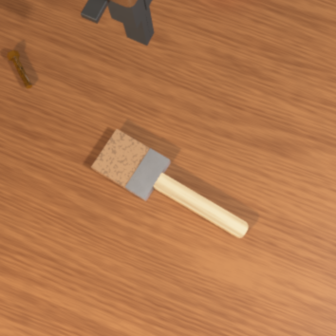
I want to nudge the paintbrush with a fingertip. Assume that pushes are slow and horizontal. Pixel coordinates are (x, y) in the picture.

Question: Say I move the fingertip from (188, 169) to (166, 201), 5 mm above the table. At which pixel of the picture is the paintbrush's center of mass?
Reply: (158, 180)

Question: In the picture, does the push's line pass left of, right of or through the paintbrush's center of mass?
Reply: Right of it

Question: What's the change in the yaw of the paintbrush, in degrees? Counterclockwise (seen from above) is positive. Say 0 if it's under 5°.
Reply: -23
